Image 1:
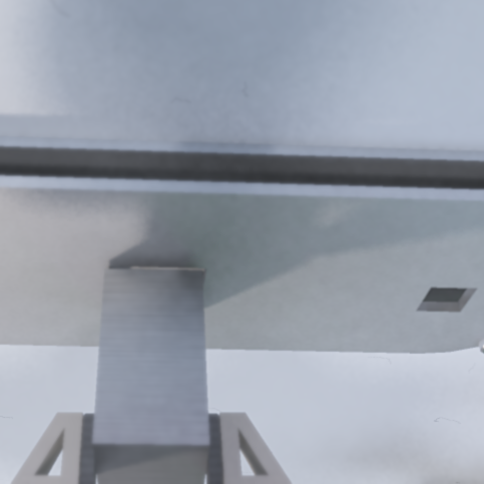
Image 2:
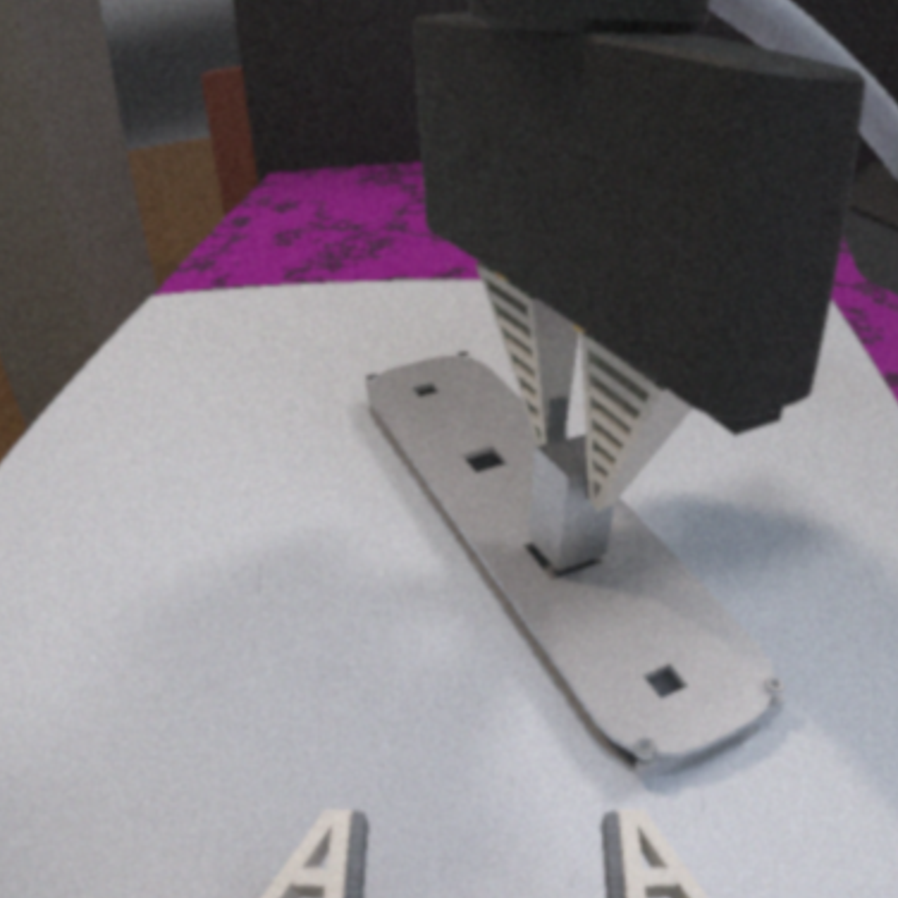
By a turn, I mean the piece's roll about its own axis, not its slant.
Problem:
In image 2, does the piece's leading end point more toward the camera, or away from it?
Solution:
Away
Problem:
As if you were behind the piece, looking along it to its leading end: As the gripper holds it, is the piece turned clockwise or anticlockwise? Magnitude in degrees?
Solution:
0°
